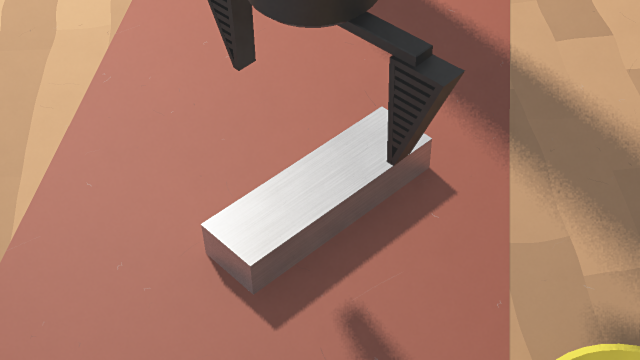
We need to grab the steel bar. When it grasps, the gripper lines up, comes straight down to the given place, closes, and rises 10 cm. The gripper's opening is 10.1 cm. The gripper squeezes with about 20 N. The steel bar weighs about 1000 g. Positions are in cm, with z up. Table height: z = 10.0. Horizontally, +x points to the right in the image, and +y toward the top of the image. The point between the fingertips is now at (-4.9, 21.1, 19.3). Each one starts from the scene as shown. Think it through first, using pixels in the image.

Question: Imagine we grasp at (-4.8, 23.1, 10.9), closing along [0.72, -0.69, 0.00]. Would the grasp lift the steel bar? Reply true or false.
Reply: Open fingertips: (261, 157) and (388, 243)
Their height above the table: 0.9 cm
Way in: clear.
The fingers overlap it by 1.5 cm from their tips.
Width at the pads: 4.1 cm
Once gripped, the pads press on it head-on.
Weight: about 1000 g
Center of mass: (321, 194), 0.1 cm horizontally from the middle of where it's gripped
The pads can hold that.
Answer: true

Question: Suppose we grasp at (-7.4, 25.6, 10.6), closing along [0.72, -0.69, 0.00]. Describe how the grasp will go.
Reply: Open fingertips: (220, 133) and (339, 213)
Their height above the table: 0.6 cm
Way in: a finger hits the steel bar at (332, 198).
Answer: A finger hits the steel bar on the way in.

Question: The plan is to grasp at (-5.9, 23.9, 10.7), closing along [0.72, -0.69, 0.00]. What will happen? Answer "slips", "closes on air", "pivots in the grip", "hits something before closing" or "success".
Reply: Open fingertips: (243, 150) and (367, 234)
Their height above the table: 0.7 cm
Way in: clear.
The fingers overlap it by 1.7 cm from their tips.
Width at the pads: 4.0 cm
Once gripped, the pads press on it head-on.
Weight: about 1000 g
Center of mass: (321, 194), 0.2 cm horizontally from the middle of where it's gripped
The pads can hold that.
Answer: success

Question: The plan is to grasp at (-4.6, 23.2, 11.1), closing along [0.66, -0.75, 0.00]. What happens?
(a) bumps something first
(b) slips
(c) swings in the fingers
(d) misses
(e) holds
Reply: Open fingertips: (268, 148) and (385, 242)
Their height above the table: 1.1 cm
Way in: clear.
The fingers overlap it by 1.2 cm from their tips.
Width at the pads: 4.0 cm
Once gripped, the pads press on it head-on.
Weight: about 1000 g
Center of mass: (321, 194), 0.2 cm horizontally from the middle of where it's gripped
The pads can hold that.
Answer: e

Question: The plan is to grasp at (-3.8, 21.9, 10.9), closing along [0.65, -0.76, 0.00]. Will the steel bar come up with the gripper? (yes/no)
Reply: Open fingertips: (282, 165) and (401, 263)
Their height above the table: 0.9 cm
Way in: clear.
The fingers overlap it by 1.5 cm from their tips.
Width at the pads: 4.0 cm
Once gripped, the pads press on it head-on.
Weight: about 1000 g
Center of mass: (321, 194), 0.1 cm horizontally from the middle of where it's gripped
The pads can hold that.
Answer: yes

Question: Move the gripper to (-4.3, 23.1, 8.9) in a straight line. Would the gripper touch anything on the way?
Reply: Path of the gripper's tip: (317, 108) to (330, 221)
Height above the table: 9.3 cm to -1.1 cm
After 9.6 cm, a finger hits the table at (389, 262).
Answer: Yes
